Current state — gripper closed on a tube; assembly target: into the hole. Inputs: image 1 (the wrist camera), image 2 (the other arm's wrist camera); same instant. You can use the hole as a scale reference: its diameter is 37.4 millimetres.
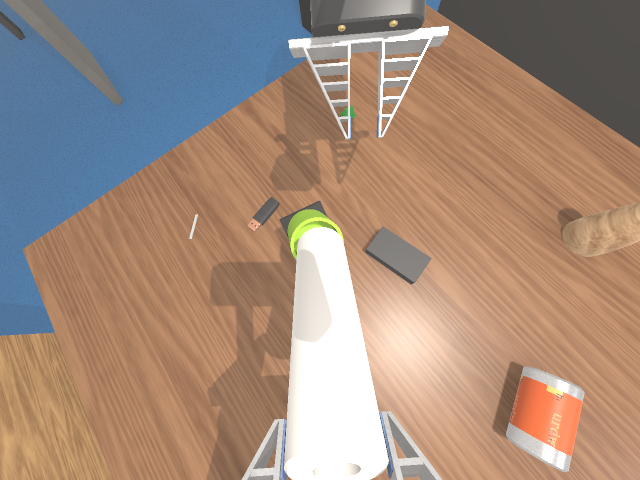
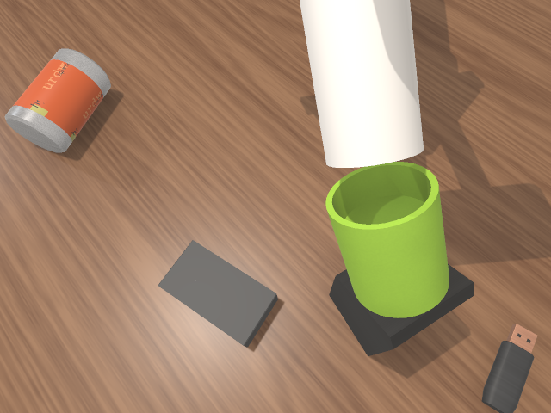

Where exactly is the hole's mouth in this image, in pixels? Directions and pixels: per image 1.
(317, 244)

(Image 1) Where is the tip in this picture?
(320, 247)

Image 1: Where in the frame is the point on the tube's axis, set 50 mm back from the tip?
(324, 298)

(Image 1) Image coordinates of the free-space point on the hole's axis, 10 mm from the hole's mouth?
(319, 247)

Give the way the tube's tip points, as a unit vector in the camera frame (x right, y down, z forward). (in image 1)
[-0.04, -0.55, 0.83]

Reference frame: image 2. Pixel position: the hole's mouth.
(379, 192)

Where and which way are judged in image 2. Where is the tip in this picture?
(373, 155)

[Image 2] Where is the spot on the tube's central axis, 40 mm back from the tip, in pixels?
(357, 36)

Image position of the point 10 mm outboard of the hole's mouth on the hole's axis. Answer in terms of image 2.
(374, 170)

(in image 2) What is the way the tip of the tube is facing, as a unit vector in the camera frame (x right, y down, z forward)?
[0.19, 0.95, 0.26]

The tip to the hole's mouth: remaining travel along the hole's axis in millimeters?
18 mm

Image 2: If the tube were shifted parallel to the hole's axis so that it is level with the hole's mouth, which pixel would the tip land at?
(382, 195)

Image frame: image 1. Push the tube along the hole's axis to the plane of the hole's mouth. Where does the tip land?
(316, 241)

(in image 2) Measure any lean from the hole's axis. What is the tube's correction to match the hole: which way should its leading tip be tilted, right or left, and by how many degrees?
Right, 5 degrees

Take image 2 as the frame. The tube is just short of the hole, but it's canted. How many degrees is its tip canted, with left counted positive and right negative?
+5°

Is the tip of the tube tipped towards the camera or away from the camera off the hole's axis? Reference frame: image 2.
Towards

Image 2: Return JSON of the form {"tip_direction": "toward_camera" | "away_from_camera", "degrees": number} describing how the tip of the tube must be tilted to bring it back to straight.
{"tip_direction": "away_from_camera", "degrees": 20}

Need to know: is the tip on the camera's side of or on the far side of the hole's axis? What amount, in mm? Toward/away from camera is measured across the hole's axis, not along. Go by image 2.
Camera's side, 2 mm

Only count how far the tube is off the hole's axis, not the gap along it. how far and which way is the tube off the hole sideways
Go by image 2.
1 mm right

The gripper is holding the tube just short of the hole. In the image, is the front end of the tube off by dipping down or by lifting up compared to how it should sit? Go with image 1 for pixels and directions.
up

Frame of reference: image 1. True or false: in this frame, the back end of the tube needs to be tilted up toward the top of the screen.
True
